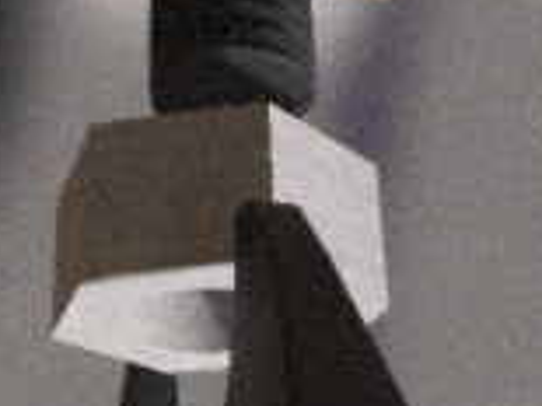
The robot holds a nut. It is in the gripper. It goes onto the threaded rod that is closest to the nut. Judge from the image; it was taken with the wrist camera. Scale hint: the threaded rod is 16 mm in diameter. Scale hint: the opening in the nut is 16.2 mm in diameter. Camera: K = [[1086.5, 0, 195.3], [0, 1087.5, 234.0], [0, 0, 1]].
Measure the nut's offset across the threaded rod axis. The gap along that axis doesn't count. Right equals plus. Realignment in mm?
2.2 mm
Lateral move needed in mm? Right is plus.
2.2 mm
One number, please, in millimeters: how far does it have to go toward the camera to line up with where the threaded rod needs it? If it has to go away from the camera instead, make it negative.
+2.5 mm
